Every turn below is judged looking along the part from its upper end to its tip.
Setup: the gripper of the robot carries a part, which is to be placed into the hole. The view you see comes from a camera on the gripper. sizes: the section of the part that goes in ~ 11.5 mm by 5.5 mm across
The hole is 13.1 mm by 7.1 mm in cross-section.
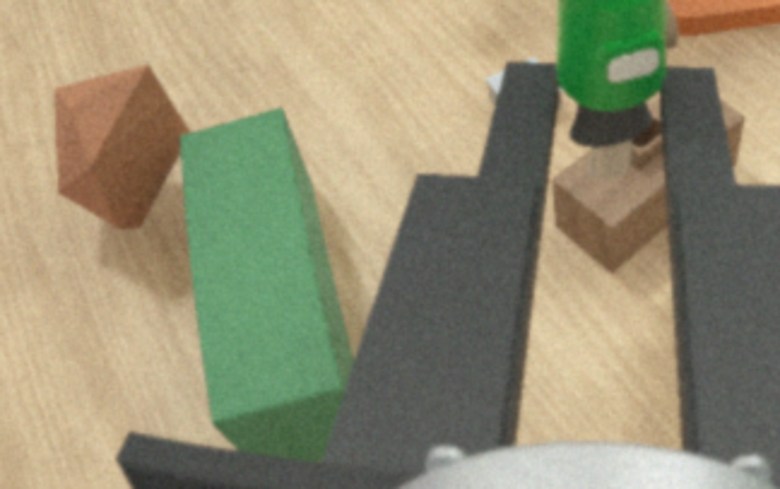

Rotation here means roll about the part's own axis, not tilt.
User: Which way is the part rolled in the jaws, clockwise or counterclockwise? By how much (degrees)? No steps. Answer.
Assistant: 22° counterclockwise
